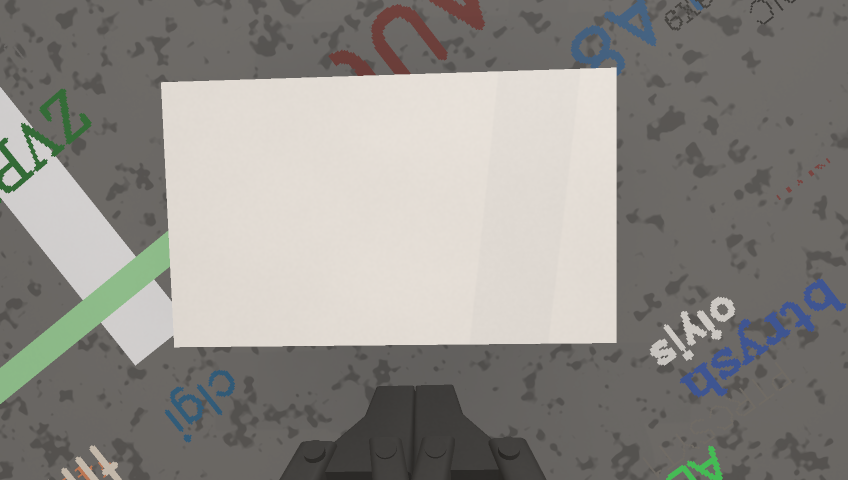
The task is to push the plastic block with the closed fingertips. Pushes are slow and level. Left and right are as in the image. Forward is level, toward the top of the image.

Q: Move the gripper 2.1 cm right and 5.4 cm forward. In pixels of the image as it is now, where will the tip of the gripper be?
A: (505, 191)

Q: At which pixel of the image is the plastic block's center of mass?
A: (398, 210)

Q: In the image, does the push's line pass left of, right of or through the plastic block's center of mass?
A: Right of it

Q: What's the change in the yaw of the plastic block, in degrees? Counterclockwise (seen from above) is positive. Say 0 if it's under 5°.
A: 28

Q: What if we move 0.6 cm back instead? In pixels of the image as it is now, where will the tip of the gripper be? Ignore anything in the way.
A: (417, 434)

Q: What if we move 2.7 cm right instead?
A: (530, 413)

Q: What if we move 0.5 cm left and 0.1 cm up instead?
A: (395, 412)

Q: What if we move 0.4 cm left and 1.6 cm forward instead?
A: (401, 345)
